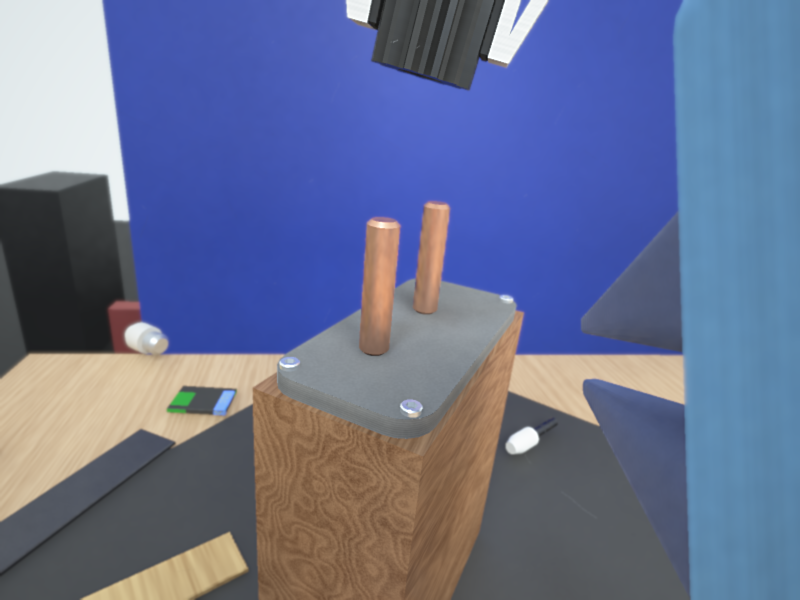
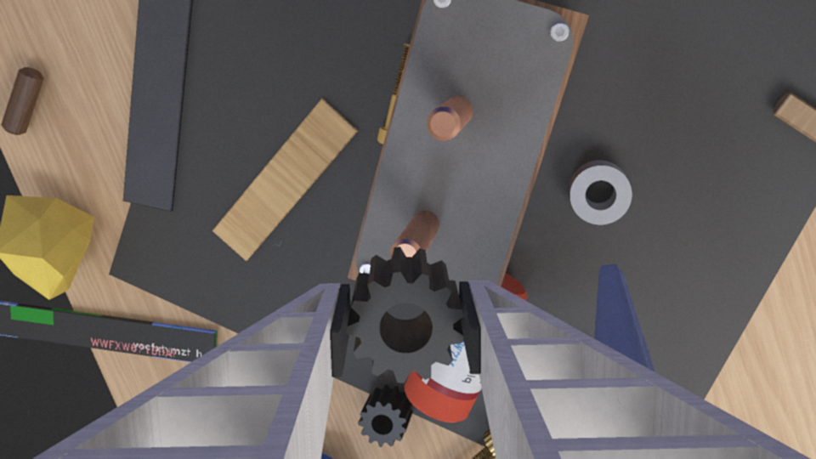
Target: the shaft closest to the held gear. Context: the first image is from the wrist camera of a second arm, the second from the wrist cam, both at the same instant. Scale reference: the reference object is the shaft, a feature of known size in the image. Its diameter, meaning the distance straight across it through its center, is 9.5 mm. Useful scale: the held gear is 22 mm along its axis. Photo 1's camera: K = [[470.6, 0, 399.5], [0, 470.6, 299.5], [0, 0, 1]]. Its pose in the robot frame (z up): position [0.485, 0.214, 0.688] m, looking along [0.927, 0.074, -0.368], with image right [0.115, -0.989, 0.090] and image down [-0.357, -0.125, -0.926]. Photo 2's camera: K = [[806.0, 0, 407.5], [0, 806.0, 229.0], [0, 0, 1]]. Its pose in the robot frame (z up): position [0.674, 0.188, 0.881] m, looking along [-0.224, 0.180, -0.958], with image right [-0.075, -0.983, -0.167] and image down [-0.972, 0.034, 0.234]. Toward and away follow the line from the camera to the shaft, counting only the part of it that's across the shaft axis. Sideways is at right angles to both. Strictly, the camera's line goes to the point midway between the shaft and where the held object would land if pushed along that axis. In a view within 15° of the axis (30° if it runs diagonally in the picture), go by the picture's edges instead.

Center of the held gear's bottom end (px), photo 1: (420, 75)
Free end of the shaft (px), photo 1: (384, 219)
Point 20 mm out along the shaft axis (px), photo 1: (389, 144)
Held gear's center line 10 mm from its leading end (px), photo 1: (432, 31)
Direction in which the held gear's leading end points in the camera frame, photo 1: [-0.26, 0.89, 0.38]
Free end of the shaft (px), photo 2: (405, 255)
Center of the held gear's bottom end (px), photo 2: (405, 297)
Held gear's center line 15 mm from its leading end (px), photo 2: (405, 318)
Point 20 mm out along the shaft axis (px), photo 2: (392, 275)
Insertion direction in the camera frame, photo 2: [0.17, -0.23, 0.96]
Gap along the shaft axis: 36.9 mm
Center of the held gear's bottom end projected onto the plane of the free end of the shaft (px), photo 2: (427, 256)
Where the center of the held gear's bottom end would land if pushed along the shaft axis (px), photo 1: (406, 222)
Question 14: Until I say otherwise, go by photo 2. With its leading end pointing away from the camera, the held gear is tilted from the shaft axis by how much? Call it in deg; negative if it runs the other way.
5
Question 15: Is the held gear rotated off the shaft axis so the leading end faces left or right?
Left
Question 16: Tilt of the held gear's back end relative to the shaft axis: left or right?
Right
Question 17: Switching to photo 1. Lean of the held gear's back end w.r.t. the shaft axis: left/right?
Right
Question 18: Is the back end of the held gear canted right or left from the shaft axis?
Right
